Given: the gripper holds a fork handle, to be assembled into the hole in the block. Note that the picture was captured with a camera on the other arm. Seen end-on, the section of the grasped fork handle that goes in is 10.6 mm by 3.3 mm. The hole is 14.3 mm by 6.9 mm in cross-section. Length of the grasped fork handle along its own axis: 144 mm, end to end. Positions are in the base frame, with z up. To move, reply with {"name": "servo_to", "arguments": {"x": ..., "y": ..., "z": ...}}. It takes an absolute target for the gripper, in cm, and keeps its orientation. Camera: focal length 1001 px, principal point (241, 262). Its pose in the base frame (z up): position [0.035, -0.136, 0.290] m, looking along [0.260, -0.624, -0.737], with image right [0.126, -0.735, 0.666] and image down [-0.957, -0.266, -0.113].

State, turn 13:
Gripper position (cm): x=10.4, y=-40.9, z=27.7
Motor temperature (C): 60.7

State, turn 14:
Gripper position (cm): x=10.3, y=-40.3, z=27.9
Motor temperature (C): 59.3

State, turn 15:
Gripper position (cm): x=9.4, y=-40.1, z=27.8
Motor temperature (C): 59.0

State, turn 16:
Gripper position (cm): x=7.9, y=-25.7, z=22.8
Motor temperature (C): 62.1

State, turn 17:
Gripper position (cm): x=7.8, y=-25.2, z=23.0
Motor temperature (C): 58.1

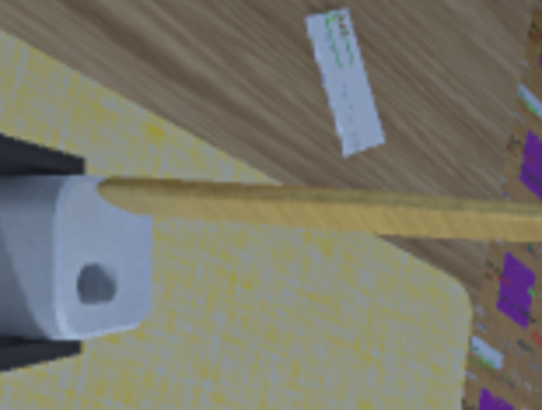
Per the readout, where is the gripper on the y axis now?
-25.2 cm

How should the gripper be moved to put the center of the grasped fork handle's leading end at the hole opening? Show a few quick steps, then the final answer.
Now at x=7.8, y=-25.2, z=23.0
Move by x=-1.4, y=-0.4, z=-0.4
x: 7.8 - 1.4 = 6.4
y: -25.2 - 0.4 = -25.6
z: 23.0 - 0.4 = 22.6
So: {"name": "servo_to", "arguments": {"x": 6.4, "y": -25.6, "z": 22.6}}

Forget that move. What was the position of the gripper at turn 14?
x=10.3, y=-40.3, z=27.9

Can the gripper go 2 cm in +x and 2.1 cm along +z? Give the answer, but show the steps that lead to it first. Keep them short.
Now at x=7.8, y=-25.2, z=23.0
Move by x=2.0, y=0.0, z=2.1
x: 7.8 + 2.0 = 9.8
y: -25.2 + 0.0 = -25.2
z: 23.0 + 2.1 = 25.1
So: {"name": "servo_to", "arguments": {"x": 9.8, "y": -25.2, "z": 25.1}}
